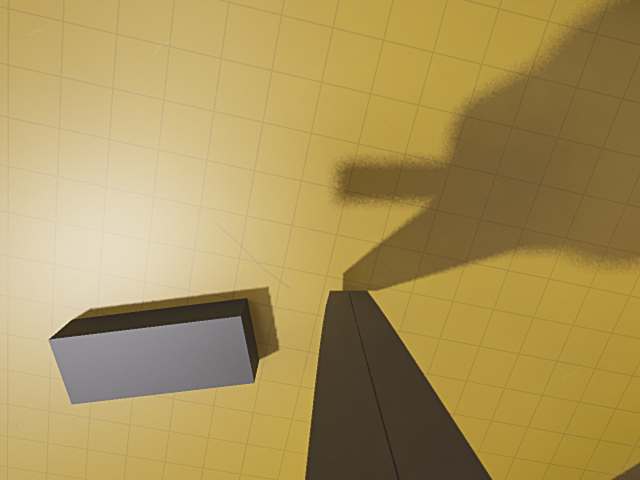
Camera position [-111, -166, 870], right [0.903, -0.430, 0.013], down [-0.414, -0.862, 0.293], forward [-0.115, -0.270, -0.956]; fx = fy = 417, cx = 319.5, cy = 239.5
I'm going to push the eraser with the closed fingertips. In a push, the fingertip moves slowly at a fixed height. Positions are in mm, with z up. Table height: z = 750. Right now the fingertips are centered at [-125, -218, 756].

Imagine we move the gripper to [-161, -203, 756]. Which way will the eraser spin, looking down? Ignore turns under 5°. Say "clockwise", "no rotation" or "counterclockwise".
counterclockwise

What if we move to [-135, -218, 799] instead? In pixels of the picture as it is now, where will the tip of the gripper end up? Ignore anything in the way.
[318, 405]
